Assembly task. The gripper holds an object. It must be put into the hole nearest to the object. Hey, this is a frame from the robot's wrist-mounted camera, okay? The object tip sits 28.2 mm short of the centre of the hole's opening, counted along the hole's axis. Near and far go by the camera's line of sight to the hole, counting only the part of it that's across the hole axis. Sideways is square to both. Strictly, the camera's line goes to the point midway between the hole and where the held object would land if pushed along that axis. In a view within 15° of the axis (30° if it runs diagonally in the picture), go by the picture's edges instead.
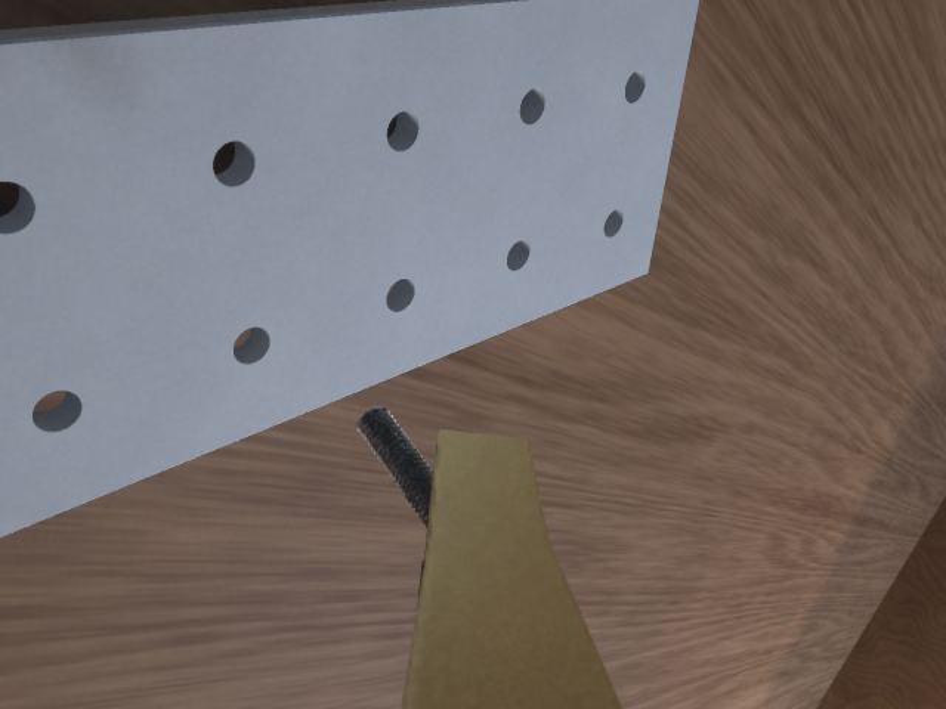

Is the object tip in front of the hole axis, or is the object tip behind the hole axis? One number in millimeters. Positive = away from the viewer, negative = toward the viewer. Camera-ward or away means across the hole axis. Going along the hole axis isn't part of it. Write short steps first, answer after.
Tip at (371, 417), hole at (251, 345)
Gap along the axis ≈ 28.2 mm
Pushed straight in, it lands at (264, 332)
Its miss has a component of 0.9 px away from the viewer
Scale that way ≈ 5.06 px/mm
Offset = 0.9 / 5.06 = 0.2 mm
Answer: 0.2

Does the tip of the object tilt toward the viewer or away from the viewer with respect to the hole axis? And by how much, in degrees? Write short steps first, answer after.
If it were straight, the object would be seen about 49° from end-on
It's seen about 62° from end-on
Its back end leans 62 - 49 = 13° away from the viewer, so its tip points toward the viewer
Answer: Toward, 13°
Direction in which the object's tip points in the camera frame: [-0.57, -0.68, 0.46]
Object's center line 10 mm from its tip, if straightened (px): (417, 454)
